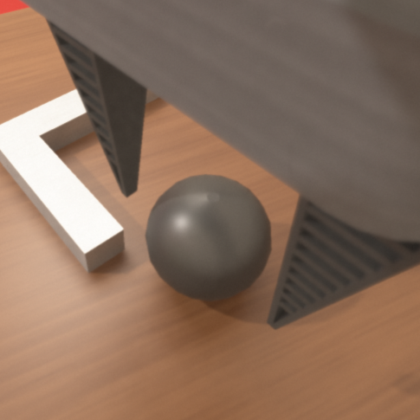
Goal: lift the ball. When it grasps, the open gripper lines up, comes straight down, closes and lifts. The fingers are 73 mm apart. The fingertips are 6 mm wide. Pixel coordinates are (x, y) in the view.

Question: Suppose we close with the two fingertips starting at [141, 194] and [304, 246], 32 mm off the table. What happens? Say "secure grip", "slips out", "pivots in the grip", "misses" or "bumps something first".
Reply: secure grip
